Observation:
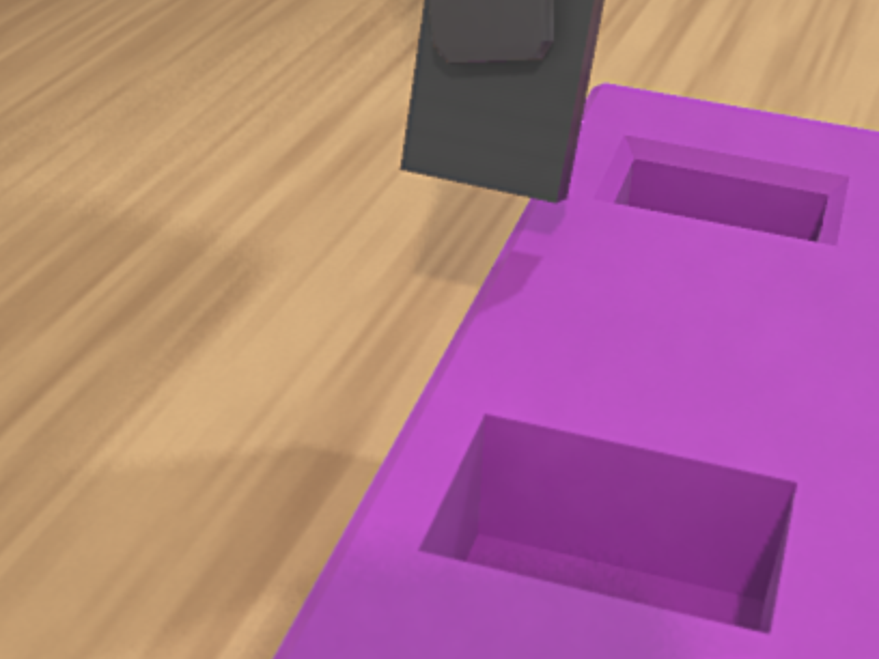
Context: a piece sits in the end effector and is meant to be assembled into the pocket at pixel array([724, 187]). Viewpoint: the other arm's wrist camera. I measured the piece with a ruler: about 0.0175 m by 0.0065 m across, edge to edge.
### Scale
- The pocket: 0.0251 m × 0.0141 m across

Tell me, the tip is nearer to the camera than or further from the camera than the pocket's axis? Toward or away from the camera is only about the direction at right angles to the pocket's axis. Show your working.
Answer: Tip at (484, 184), pocket at (724, 187)
Gap along the axis ≈ 6.6 mm
Pushed straight in, it lands at (481, 238)
Its miss has a component of 77.6 px nearer to the camera
Scale that way ≈ 4.22 px/mm
Offset = 77.6 / 4.22 = 18.4 mm
Answer: nearer

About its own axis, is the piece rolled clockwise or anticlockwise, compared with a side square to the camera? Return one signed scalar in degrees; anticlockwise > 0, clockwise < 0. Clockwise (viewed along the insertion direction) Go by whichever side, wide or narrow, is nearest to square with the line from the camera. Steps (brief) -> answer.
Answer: Across its tip, its midline runs from (408, 168) to (561, 201)
Square to the camera, that would run from (405, 169) to (563, 199)
So it's rolled about 13° clockwise
Answer: -13

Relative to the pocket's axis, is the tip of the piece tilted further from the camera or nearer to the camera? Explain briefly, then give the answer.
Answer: If it were straight, the piece would be seen about 62° from end-on
It's seen about 84° from end-on
Its upper end leans 84 - 62 = 22° further from the camera, so its tip points nearer to the camera
Answer: nearer

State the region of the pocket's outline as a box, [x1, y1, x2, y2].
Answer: [612, 144, 832, 234]

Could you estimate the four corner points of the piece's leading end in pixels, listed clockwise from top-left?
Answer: (399, 170), (417, 166), (567, 198), (556, 203)

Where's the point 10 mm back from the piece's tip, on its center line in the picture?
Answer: (500, 89)

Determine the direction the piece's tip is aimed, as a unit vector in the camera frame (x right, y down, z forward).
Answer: [-0.18, 0.92, 0.36]

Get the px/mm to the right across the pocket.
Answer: 8.2

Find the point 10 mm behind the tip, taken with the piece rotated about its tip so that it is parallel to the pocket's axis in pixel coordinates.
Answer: (488, 96)

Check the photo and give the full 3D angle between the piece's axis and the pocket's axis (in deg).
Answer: 23°
